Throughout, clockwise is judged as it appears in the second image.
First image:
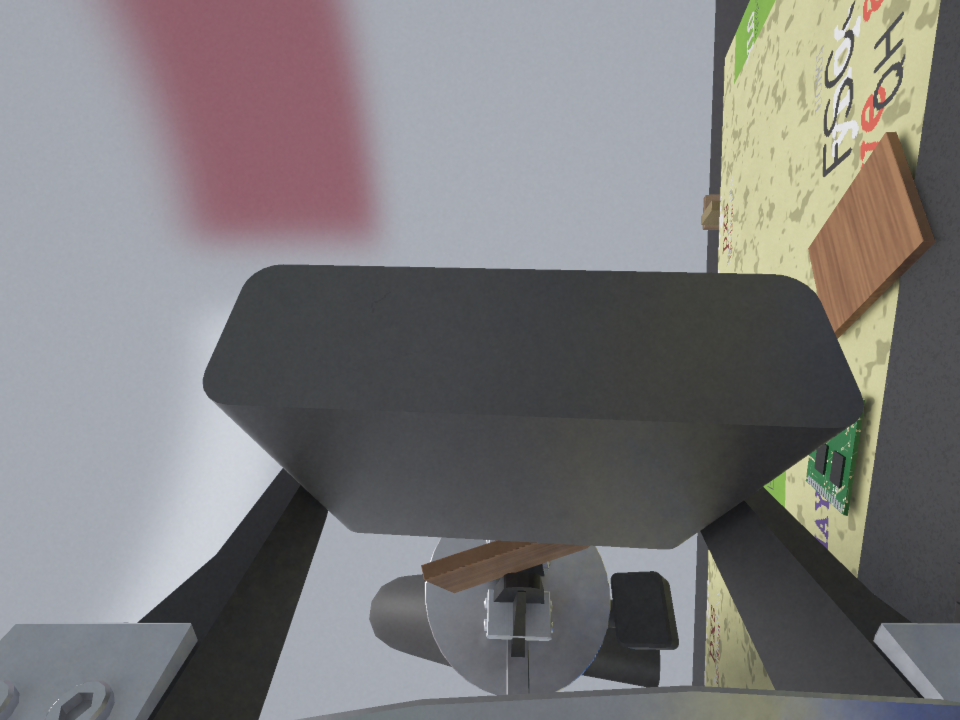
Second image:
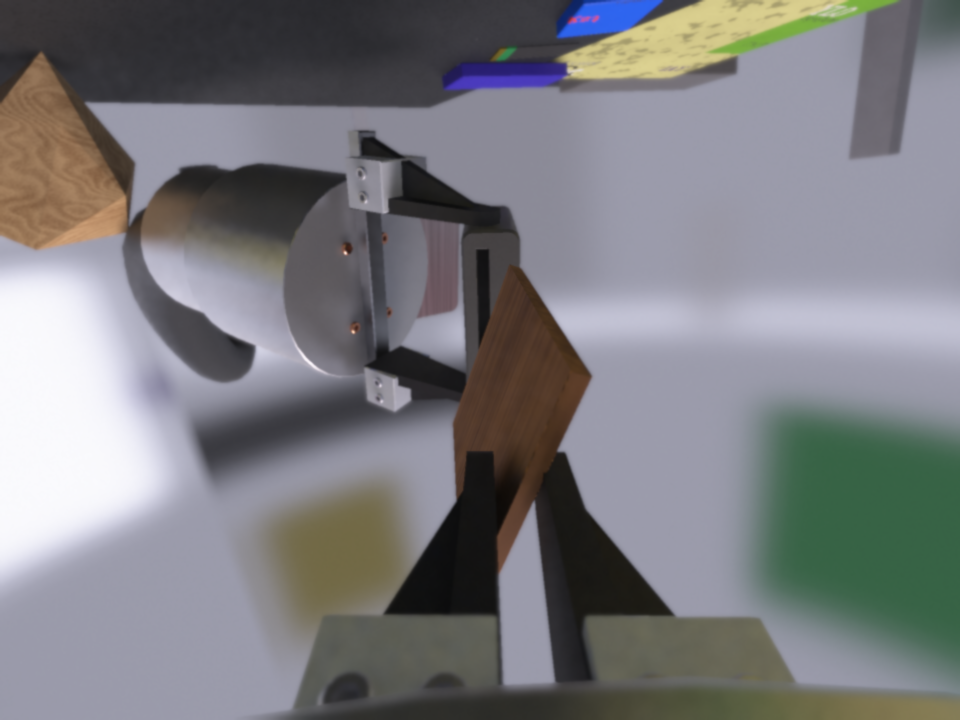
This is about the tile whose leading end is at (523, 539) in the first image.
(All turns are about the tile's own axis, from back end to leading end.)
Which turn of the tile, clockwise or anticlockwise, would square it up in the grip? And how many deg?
19° anticlockwise

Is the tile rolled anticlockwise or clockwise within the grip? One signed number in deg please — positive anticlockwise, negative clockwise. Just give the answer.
-19

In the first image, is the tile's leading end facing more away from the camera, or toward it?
toward

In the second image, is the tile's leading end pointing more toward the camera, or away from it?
away
